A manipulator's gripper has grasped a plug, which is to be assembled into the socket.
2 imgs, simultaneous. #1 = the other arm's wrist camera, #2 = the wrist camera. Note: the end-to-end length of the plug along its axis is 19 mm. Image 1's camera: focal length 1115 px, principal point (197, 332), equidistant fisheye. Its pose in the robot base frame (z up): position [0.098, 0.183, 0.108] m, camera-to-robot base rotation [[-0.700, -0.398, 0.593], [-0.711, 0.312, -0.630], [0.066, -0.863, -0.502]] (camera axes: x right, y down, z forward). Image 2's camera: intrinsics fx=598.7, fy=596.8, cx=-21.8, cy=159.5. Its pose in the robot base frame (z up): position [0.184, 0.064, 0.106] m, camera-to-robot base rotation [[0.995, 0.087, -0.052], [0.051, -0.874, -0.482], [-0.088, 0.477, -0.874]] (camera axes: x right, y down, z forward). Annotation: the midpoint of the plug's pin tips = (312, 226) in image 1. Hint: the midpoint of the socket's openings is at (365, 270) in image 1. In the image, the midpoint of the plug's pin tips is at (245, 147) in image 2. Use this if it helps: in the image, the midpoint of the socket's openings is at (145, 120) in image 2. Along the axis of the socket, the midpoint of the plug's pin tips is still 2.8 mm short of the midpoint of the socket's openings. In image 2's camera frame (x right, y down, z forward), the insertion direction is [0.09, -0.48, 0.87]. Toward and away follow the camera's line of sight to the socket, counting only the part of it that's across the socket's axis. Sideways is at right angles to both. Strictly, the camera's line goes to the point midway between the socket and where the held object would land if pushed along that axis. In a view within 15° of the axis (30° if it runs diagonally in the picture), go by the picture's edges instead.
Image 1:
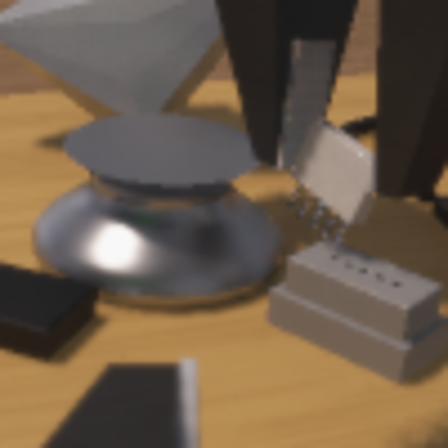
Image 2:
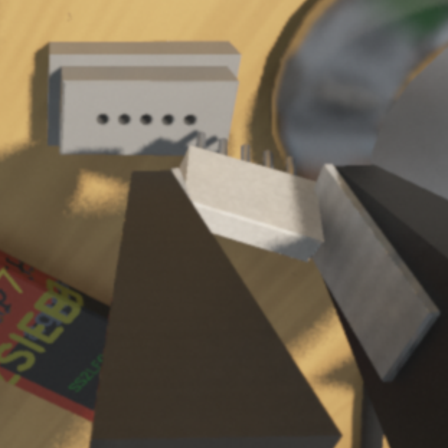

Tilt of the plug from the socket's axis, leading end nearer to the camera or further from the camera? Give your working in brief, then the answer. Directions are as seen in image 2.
Leading end at (245, 147)
10 mm back along its center line: (245, 188)
If it were straight, that would be at (266, 178)
The difference has a component of 2.4 px further from the camera
At about 5.67 px/mm, that's 2.4 / 5.67 = 0.4 mm
Its rear end leans asin(0.4 / 10) = 2° that way, so its leading end points nearer to the camera
Answer: Nearer
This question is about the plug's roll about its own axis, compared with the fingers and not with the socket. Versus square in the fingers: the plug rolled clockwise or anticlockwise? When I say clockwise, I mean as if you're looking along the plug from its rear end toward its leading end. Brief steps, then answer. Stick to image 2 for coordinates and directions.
Across its leading end, its midline runs from (197, 133) to (294, 161)
Square in the fingers, that would run from (195, 139) to (297, 155)
So it's rolled about 9° clockwise
Answer: Clockwise
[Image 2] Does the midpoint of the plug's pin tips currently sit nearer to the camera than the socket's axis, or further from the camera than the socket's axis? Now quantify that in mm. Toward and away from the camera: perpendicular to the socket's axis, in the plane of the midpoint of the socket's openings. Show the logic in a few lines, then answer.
Image 2: leading end at (245, 147), socket at (145, 120)
Image 1: leading end at (312, 226), socket at (365, 270)
Let g be the gap along the axis, d the offset away from image 2's camera, and s the offset to the right in image 2
s ≈ 11.6 mm
In image 2 it looks 9.5 mm out along the axis: 0.45 g + 0.89 d - 0.11 s = 9.5
In image 1 it looks 7.1 mm out along the axis: 0.9 g + 0.44 d - 0.01 s = 7.1
Solving: g = 2.8 mm, d = 10.7 mm
Answer: Further, 10.7 mm
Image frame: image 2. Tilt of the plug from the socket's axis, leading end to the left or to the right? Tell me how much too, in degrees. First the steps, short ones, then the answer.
Leading end at (245, 147)
10 mm back along its center line: (245, 188)
If it were straight, that would be at (266, 178)
The difference has a component of 22.3 px to the left
At about 7.33 px/mm, that's 22.3 / 7.33 = 3.0 mm
Its rear end leans asin(3.0 / 10) = 17° that way, so its leading end points to the right
Answer: Right, 17°
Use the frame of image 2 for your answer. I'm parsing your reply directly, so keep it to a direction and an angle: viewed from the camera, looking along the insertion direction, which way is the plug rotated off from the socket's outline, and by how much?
clockwise 11°
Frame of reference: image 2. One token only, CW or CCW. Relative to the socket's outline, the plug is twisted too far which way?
CW
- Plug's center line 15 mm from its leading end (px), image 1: (343, 161)
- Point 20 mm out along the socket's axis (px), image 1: (380, 173)
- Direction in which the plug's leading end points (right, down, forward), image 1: [-0.37, 0.80, 0.48]
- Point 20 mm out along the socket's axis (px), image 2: (169, 182)
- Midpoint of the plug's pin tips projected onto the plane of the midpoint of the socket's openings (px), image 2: (240, 139)
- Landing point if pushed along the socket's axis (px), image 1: (310, 238)
